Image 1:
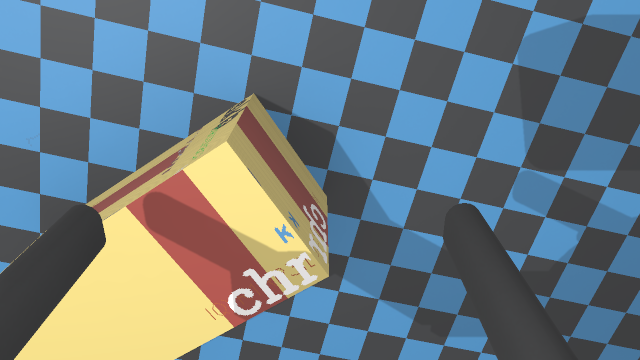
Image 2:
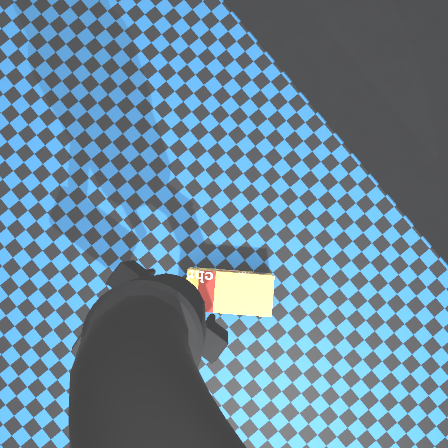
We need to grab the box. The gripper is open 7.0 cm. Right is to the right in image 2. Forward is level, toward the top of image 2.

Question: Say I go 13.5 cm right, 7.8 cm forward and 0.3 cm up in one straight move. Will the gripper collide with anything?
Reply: No
